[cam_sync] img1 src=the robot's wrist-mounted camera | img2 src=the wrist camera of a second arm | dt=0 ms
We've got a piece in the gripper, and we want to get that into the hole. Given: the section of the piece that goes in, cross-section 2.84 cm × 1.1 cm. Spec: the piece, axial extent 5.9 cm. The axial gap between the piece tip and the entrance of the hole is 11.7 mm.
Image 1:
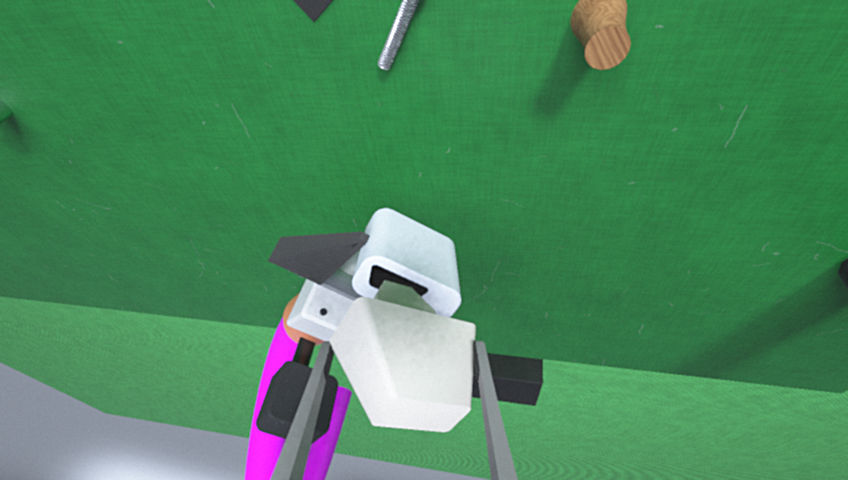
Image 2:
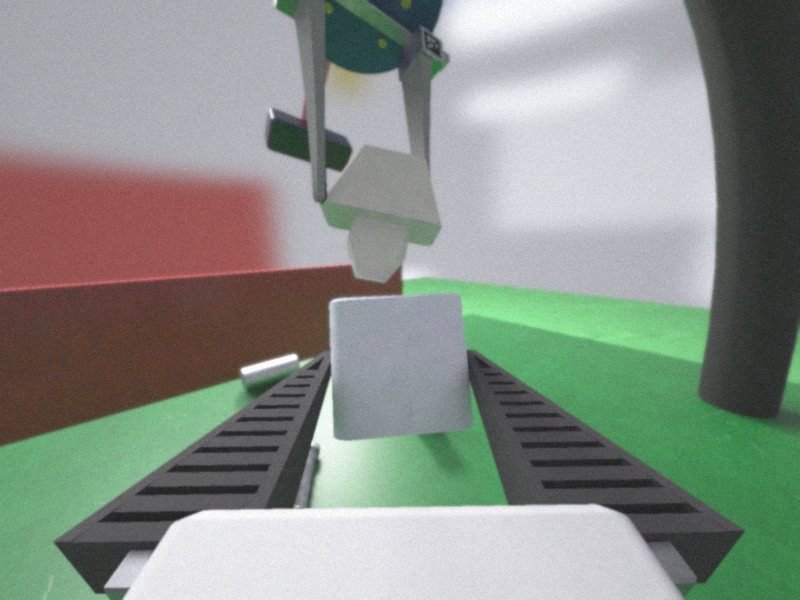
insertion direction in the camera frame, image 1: [0.00, -0.52, 0.86]

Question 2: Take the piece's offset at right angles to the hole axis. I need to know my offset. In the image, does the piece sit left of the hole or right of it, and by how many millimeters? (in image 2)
Left of it, 3 mm

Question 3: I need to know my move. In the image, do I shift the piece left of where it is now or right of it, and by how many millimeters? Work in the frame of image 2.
Right of it, 3 mm
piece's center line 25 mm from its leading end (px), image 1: (405, 333)
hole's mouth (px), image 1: (396, 285)
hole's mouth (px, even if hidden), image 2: (378, 301)
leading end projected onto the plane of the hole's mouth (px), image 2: (371, 304)

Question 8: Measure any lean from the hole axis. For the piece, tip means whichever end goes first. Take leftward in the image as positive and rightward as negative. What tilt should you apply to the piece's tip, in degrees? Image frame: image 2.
-14°
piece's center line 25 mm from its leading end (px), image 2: (380, 227)
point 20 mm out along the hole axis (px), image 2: (375, 256)
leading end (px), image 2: (370, 279)

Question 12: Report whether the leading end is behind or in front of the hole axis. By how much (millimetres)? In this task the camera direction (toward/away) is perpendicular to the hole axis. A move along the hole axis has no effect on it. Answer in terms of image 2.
7 mm behind
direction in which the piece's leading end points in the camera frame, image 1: [-0.20, -0.61, 0.77]
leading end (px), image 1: (395, 288)
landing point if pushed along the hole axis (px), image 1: (397, 272)

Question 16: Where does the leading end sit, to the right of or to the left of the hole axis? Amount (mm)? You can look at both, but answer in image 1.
0 mm

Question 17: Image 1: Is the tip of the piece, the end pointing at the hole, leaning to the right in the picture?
No

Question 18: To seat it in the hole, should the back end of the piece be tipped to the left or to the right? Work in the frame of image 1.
left
